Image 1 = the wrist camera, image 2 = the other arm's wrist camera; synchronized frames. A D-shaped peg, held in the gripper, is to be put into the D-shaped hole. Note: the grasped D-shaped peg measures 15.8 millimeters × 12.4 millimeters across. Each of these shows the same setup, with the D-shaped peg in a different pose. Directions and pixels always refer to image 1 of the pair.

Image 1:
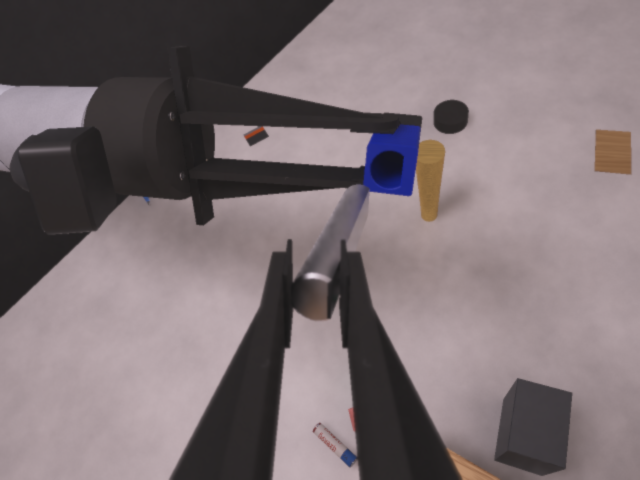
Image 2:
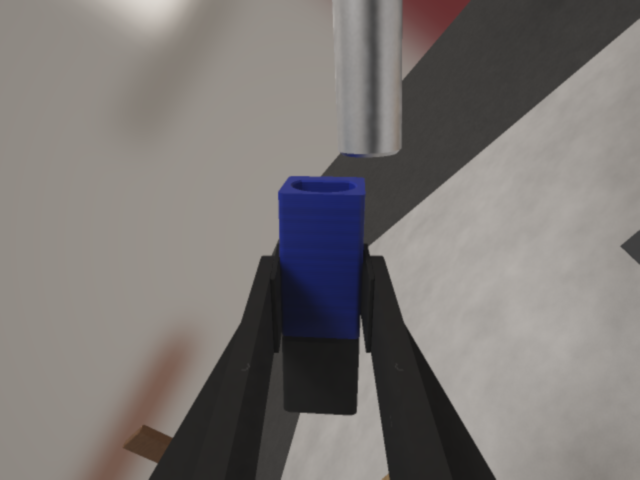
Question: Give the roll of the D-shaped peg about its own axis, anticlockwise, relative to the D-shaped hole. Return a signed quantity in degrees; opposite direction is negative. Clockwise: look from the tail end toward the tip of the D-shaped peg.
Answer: 2.3
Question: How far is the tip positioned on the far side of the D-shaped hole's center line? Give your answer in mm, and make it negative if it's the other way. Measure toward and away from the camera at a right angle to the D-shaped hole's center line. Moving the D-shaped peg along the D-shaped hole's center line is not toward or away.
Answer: 14.4
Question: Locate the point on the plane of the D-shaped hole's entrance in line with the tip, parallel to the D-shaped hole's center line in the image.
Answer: [362, 192]

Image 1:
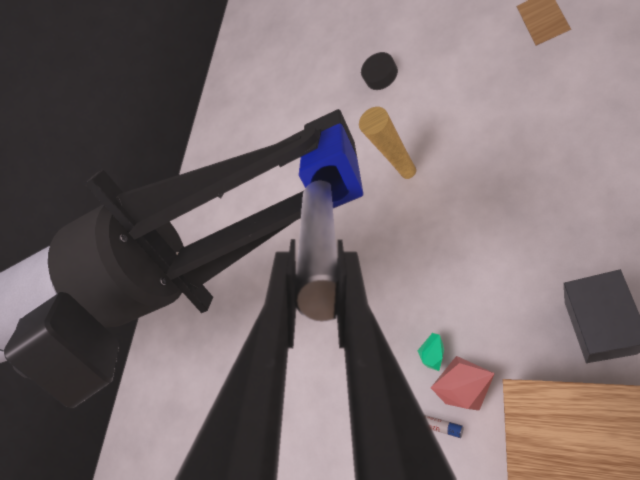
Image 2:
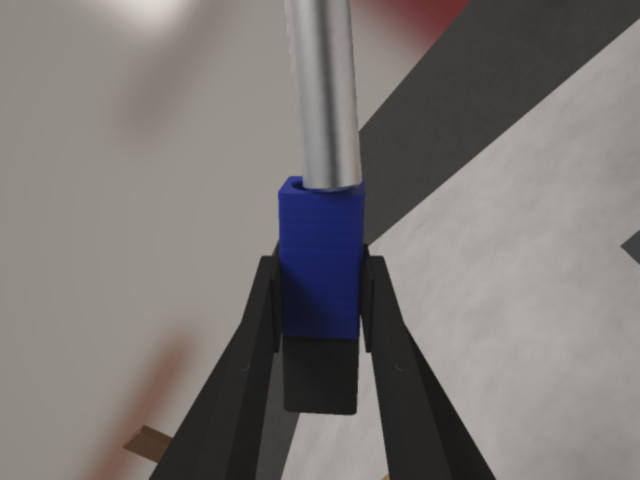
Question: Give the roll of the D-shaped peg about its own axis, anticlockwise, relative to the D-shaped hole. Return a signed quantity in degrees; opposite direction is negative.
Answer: -27.7
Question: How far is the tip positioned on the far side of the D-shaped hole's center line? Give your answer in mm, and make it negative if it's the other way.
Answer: 5.5
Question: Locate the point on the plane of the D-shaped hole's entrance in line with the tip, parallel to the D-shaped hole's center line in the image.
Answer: [320, 195]

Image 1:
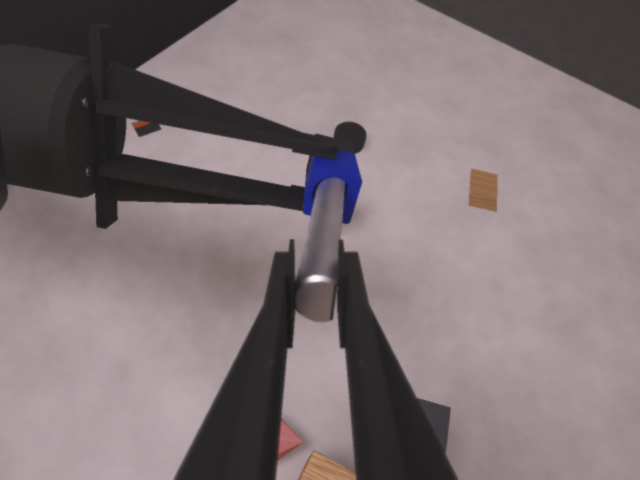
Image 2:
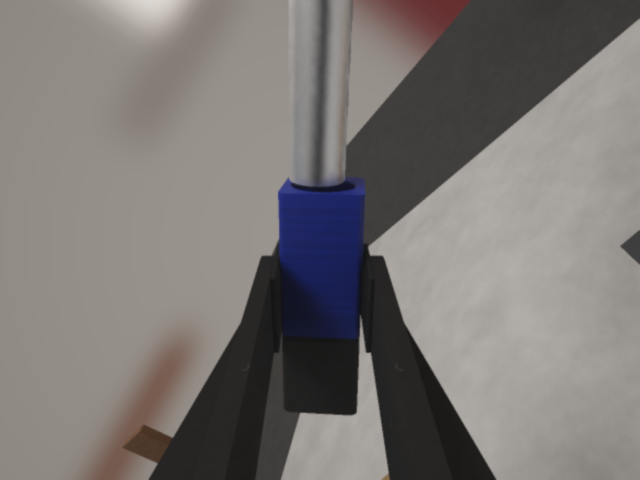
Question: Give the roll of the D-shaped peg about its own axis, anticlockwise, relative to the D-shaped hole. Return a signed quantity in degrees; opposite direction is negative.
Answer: 8.8
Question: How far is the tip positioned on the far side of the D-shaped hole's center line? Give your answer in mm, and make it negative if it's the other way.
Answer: -1.9
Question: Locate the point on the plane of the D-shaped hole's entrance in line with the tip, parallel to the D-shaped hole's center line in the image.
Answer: [333, 192]

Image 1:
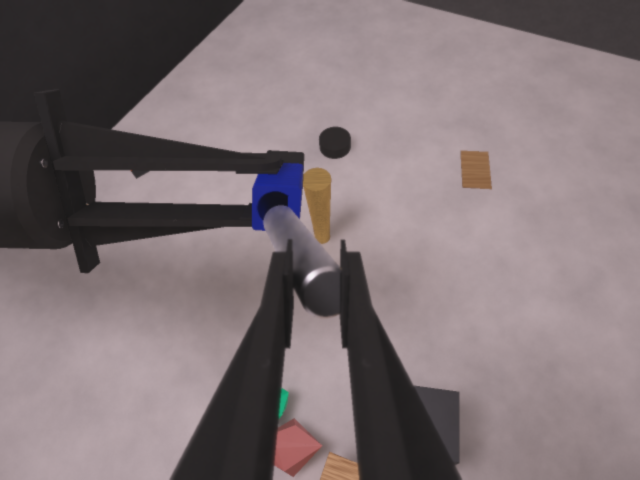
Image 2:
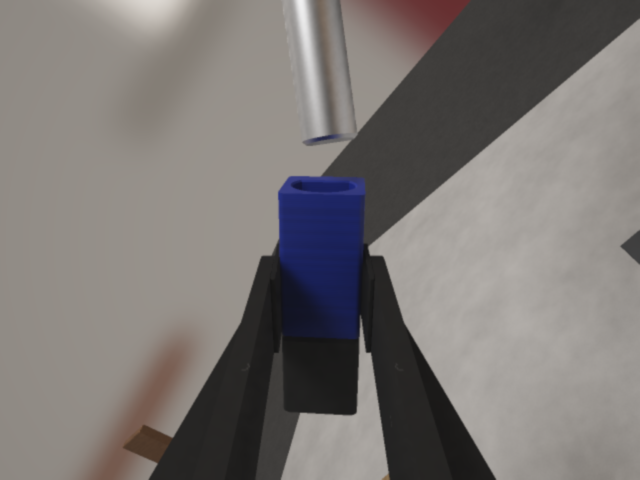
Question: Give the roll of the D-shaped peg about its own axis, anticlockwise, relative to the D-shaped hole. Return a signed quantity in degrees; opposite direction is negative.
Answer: 3.2
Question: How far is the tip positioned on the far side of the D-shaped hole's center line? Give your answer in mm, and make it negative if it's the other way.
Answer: 0.9
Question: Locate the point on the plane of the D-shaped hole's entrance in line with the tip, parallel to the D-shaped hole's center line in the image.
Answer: [282, 212]

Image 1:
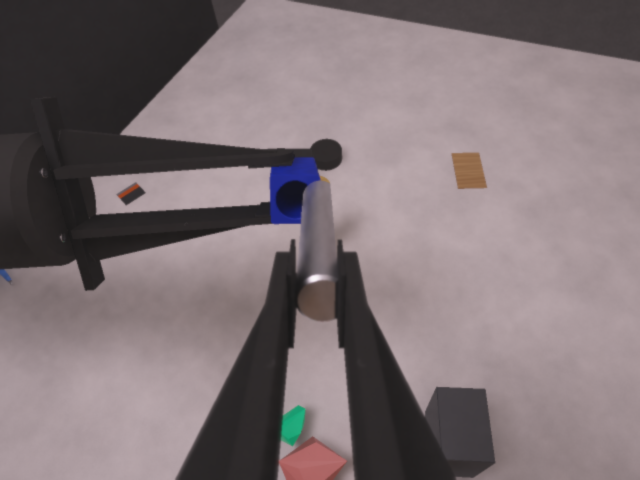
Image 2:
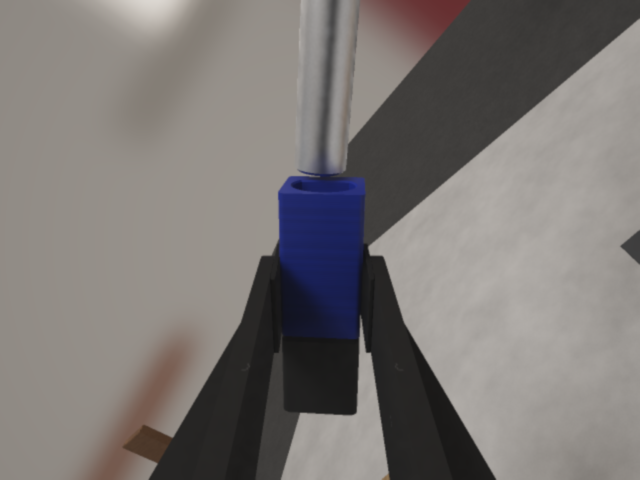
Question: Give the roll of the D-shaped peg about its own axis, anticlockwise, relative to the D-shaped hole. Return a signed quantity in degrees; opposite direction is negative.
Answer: 0.0
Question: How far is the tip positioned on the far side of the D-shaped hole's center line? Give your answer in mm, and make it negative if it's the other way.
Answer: -0.4
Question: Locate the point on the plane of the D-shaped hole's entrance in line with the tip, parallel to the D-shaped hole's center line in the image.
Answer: [319, 195]
